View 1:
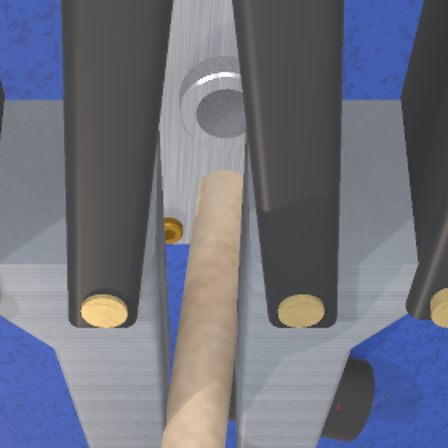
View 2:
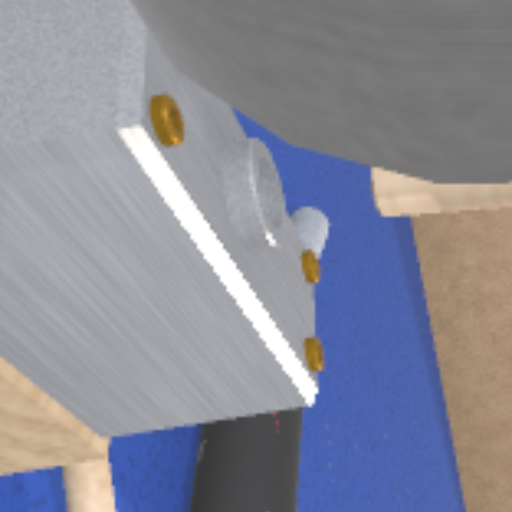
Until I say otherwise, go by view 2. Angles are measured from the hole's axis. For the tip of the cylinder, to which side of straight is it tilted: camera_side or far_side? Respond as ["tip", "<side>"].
["tip", "far_side"]

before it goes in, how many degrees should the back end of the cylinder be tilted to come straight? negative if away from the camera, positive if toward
-5°

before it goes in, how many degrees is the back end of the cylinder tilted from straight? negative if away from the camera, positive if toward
+5°

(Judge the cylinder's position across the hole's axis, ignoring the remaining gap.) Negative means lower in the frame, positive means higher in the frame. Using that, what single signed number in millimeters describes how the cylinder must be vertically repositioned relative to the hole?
+1.0 mm

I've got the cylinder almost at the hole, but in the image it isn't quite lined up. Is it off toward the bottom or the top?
bottom

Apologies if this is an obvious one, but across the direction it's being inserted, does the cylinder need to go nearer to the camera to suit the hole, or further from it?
nearer

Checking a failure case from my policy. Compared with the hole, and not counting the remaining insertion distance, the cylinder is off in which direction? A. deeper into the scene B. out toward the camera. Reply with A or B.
A

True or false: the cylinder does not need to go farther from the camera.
True
